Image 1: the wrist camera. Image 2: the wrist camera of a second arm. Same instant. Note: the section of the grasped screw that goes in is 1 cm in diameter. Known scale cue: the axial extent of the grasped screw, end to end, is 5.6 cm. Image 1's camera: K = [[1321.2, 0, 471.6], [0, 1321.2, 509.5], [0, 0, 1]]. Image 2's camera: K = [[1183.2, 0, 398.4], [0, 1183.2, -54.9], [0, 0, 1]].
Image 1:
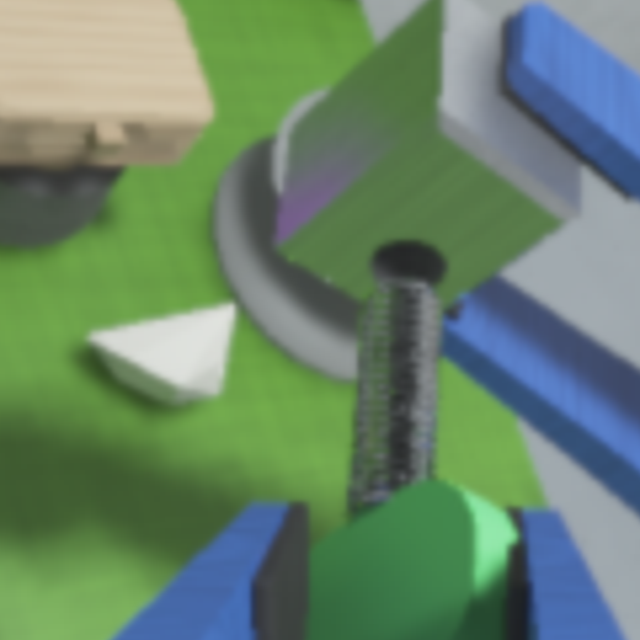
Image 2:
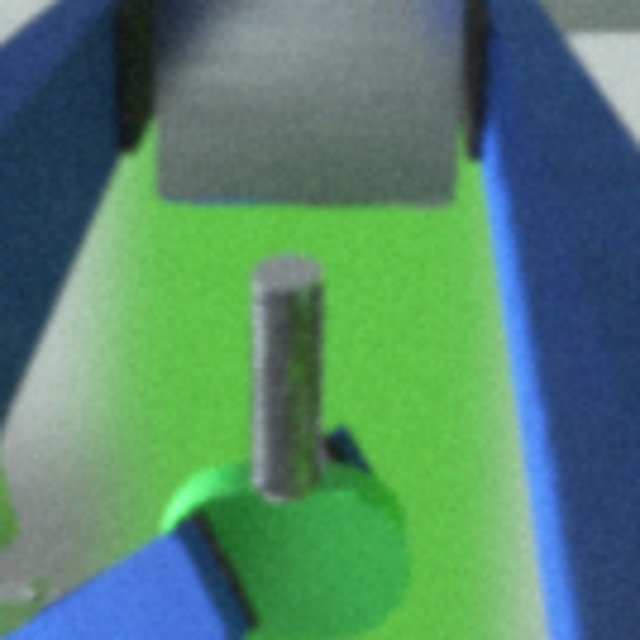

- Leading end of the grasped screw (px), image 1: (402, 304)
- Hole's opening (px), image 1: (408, 266)
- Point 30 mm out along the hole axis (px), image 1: (398, 445)
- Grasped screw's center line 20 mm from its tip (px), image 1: (394, 437)
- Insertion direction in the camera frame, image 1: [0.02, -0.84, 0.54]
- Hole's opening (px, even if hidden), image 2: (356, 174)
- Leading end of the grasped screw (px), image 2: (288, 270)
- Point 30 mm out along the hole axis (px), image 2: (351, 392)
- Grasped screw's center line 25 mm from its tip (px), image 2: (286, 437)
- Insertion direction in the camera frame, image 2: [0.03, -0.97, -0.22]
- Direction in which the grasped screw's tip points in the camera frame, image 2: [0.03, -0.97, -0.22]
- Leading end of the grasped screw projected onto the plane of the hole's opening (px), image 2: (288, 147)
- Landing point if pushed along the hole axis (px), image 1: (408, 203)

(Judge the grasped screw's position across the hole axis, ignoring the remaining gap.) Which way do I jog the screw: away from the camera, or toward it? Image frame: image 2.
toward

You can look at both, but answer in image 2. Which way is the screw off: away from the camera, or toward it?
away

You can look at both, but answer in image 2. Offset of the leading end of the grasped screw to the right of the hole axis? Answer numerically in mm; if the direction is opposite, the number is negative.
-8.5

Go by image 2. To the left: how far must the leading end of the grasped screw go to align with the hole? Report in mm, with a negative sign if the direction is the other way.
-8.5

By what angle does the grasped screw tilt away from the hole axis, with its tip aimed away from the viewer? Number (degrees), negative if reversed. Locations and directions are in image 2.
0

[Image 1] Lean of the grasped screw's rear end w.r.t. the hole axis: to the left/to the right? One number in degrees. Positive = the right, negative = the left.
0

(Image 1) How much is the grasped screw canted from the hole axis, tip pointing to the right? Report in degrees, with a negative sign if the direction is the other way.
0
